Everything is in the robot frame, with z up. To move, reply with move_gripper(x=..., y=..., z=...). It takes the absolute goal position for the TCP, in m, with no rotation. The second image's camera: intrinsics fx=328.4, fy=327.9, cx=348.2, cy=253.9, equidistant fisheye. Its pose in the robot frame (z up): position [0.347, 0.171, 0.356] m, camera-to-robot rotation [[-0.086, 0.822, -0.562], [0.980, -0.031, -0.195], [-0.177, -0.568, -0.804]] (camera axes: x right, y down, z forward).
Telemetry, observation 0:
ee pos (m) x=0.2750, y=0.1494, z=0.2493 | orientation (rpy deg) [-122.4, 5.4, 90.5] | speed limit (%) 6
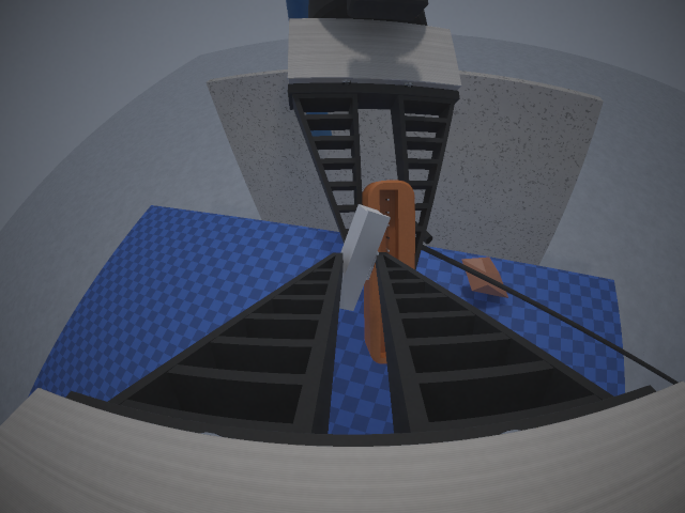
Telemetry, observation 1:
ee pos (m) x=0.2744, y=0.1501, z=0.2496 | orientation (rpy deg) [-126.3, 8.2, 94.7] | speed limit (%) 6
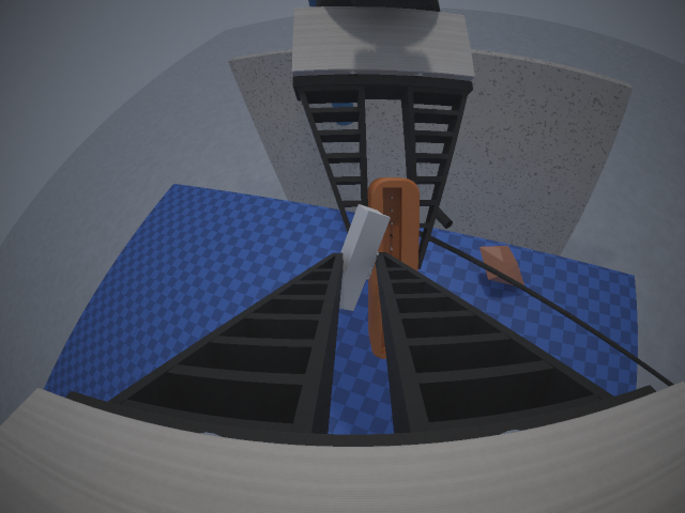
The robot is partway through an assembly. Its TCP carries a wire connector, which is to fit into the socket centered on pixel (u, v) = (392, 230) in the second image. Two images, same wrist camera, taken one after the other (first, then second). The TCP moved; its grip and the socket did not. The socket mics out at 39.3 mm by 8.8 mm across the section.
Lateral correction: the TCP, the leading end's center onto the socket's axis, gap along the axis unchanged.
move_gripper(x=0.2682, y=0.1692, z=0.2503)

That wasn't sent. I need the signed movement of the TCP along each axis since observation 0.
x=-0.0006, y=0.0007, z=0.0003
